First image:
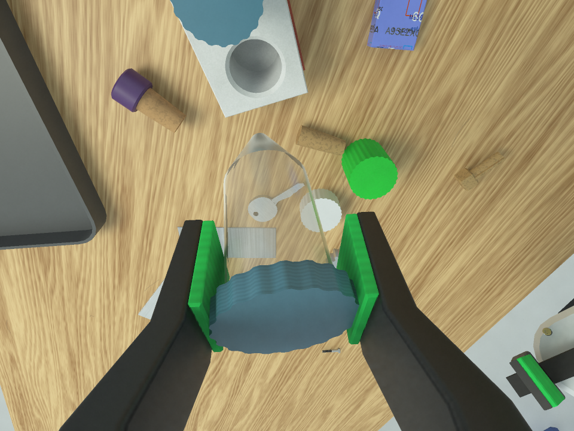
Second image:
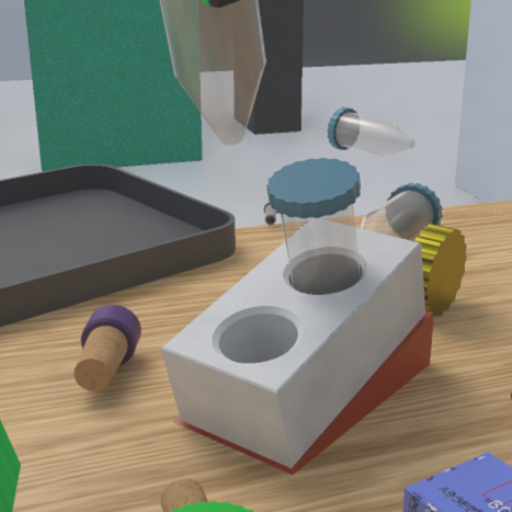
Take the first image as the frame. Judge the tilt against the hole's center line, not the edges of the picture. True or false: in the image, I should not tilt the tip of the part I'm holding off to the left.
True
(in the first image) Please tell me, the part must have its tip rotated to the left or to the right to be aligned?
To the right.
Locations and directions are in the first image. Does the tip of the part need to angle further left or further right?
Further right
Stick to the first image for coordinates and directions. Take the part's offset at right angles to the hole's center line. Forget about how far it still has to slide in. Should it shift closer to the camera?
No
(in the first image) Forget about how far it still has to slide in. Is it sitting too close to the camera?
Yes
